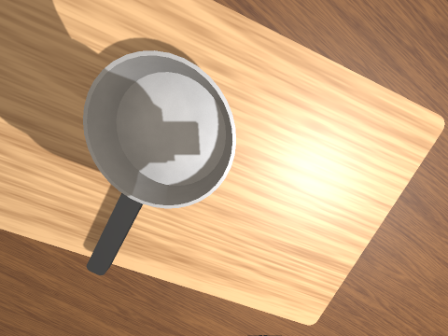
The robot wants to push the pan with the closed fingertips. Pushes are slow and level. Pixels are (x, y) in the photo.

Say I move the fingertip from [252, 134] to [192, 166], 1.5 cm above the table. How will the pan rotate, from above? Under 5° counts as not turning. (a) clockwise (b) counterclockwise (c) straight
a

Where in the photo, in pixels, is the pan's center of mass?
[165, 141]
